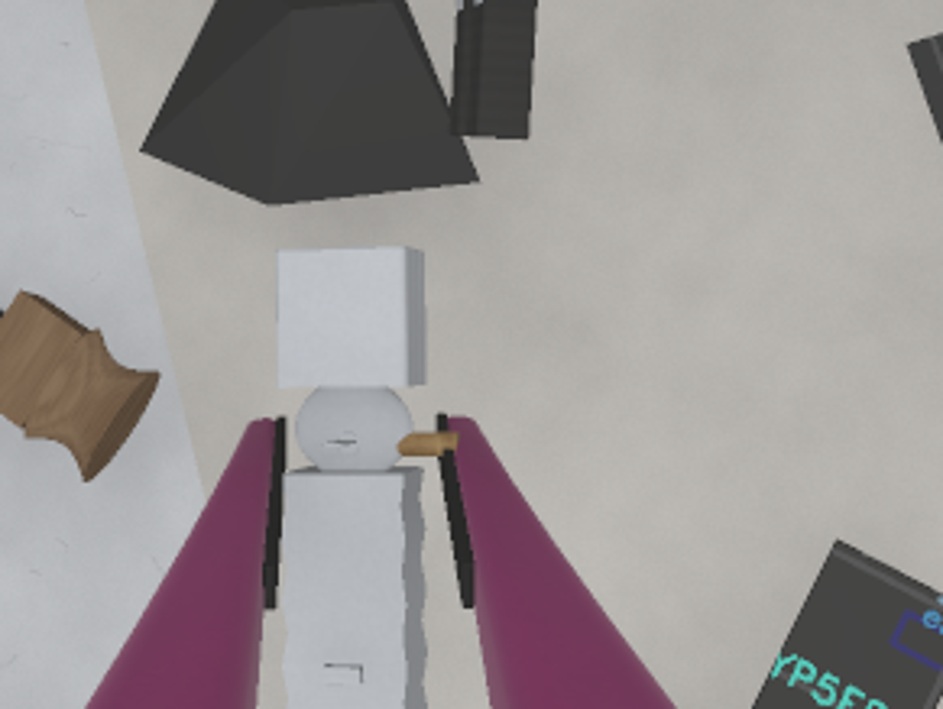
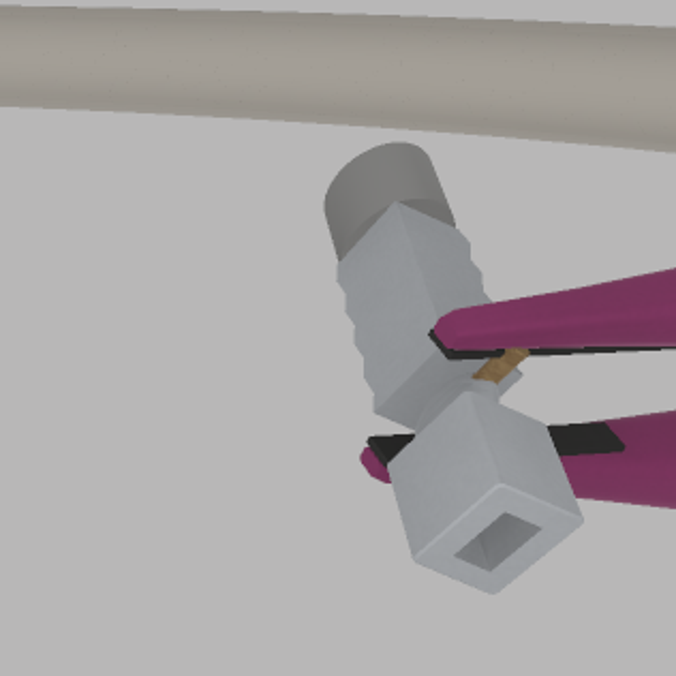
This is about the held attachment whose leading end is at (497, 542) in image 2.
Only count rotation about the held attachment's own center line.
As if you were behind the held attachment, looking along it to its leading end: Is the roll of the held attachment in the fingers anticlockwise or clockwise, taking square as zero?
anticlockwise
